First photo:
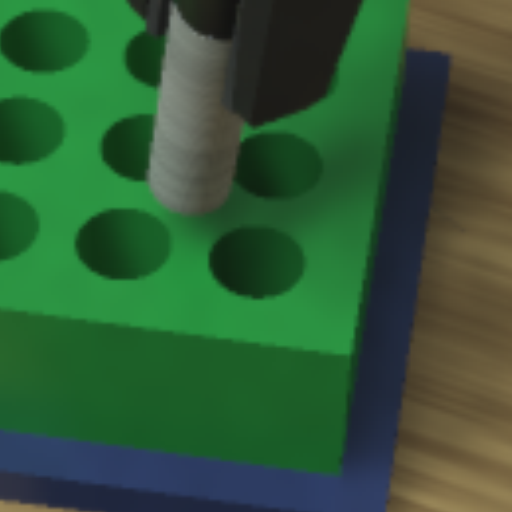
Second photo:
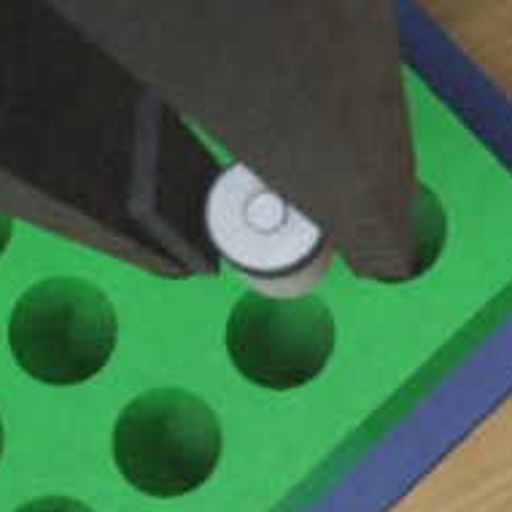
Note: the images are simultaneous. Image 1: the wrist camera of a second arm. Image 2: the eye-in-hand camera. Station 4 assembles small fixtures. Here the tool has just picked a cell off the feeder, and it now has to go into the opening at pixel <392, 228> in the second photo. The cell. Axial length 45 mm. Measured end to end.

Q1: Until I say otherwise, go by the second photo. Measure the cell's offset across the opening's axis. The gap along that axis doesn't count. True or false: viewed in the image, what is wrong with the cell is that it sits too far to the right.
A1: False
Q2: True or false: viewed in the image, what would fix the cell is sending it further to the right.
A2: True
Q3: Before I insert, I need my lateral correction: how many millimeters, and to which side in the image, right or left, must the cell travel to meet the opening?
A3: 10.4 mm, right
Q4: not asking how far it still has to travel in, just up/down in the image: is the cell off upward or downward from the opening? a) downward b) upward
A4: a
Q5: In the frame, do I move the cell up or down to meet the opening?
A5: up
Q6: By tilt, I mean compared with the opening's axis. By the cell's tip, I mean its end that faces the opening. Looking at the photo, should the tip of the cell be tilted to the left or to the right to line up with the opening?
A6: To the right.
